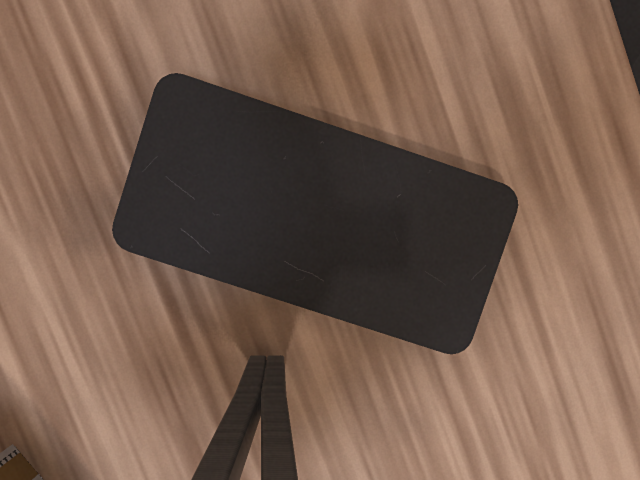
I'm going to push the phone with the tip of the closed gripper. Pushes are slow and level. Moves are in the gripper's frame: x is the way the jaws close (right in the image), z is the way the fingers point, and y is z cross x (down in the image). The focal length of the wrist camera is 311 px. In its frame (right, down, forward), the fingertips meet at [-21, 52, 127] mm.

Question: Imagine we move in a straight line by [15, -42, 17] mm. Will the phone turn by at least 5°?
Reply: No
